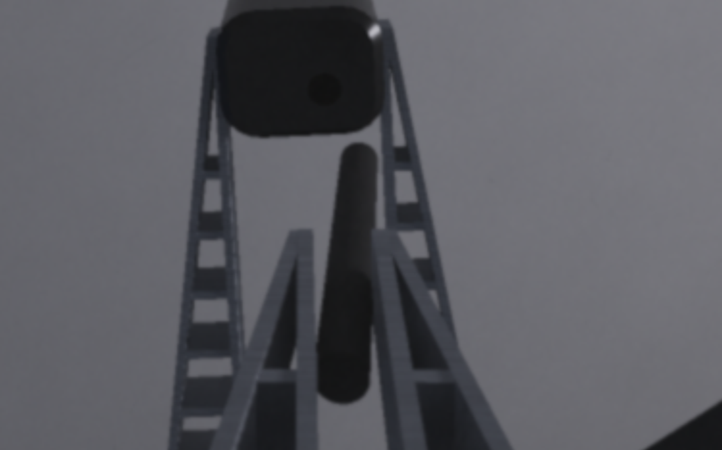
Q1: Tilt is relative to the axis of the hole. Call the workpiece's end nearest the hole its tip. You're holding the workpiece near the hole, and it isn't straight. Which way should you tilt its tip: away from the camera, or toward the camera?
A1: toward

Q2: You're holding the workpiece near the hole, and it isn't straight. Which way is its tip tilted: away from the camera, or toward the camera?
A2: away

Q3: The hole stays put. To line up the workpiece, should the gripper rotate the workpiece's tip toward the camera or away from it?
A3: Rotate the tip 2.2° toward the camera.

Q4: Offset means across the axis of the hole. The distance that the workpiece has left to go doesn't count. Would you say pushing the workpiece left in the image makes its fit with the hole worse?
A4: No

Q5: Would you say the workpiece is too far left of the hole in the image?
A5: No

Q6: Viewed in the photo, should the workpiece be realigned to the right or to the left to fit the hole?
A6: Left

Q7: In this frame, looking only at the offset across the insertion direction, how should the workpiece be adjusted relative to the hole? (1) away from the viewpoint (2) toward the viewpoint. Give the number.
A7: 2

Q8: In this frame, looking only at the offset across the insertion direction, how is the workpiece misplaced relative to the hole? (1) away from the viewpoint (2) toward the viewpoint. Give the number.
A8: 1

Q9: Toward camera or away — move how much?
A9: 0.7 mm toward the camera.

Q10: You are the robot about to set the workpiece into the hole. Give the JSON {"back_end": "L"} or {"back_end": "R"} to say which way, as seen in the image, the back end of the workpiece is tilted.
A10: {"back_end": "L"}
